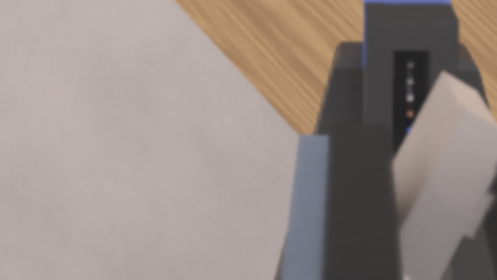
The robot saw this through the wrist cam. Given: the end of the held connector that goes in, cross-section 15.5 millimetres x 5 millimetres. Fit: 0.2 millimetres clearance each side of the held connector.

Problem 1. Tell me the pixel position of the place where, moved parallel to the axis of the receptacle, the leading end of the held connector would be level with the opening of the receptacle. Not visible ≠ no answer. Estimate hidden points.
(422,95)
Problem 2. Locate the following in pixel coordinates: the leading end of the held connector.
(430,133)
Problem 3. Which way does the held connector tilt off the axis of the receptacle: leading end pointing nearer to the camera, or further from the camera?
Further
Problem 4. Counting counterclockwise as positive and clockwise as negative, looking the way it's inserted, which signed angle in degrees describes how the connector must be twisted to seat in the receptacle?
29°
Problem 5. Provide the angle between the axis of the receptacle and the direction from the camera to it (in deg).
27
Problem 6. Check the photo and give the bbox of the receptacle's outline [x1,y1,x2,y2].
[391, 49, 430, 155]
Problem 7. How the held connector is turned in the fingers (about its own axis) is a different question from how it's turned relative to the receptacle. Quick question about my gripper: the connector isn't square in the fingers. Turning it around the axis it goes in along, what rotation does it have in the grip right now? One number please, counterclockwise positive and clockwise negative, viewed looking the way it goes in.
-29°
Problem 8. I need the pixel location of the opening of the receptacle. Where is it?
(411,102)
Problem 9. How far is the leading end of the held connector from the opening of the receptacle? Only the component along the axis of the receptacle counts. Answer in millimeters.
11 mm
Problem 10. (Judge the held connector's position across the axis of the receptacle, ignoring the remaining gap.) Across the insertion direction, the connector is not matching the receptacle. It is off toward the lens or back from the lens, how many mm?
Toward the lens, 1 mm.
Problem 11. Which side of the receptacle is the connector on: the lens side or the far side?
the lens side
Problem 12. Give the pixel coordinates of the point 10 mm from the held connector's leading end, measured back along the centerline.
(439,163)
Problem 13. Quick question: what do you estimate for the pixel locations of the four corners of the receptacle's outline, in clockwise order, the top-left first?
(393,49), (430,50), (428,155), (391,154)
